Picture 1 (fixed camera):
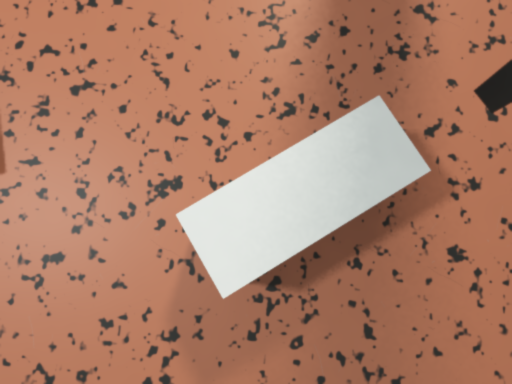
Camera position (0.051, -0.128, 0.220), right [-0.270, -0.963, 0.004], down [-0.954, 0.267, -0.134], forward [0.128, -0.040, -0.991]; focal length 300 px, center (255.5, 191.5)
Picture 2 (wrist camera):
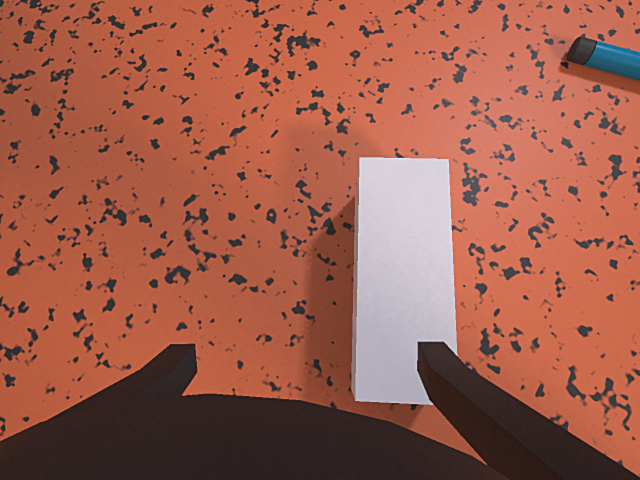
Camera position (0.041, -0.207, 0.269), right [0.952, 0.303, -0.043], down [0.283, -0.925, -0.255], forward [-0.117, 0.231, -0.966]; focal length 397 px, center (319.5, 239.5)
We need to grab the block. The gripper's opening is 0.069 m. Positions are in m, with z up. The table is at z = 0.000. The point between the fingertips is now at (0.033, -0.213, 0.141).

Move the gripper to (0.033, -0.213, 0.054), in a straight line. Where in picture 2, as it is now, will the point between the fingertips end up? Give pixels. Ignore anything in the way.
(318, 352)

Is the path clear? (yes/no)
no

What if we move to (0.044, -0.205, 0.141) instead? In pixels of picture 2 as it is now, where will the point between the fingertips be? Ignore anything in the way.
(347, 343)

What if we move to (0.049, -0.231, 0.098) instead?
(338, 412)

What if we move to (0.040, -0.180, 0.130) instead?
(355, 270)

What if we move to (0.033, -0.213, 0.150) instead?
(303, 358)
